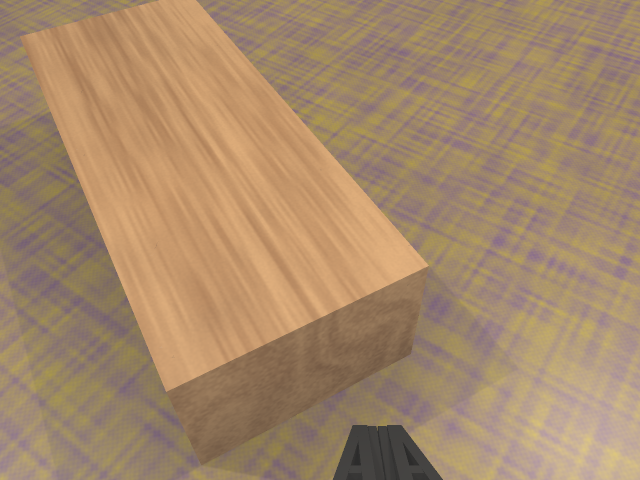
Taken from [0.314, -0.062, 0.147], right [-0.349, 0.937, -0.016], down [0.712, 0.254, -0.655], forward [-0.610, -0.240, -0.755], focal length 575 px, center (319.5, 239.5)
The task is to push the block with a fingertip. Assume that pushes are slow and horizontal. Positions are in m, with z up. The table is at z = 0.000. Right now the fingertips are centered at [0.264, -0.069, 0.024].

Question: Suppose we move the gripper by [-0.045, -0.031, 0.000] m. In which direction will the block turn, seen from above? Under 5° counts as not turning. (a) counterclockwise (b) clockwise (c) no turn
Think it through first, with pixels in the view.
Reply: The push goes from [376, 436] to [317, 252].
In the view, it goes mostly up.
The center of mass is at [194, 178]. Projected to the push's height, it's at [191, 169].
The push's line passes right of the center of mass.
Pushing up, right of the center of mass, turns it counterclockwise.
Answer: a

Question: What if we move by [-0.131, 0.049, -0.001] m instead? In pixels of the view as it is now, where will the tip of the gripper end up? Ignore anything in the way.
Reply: [626, 130]

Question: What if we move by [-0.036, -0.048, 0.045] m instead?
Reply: [226, 125]

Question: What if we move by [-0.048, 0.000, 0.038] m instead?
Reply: [451, 163]
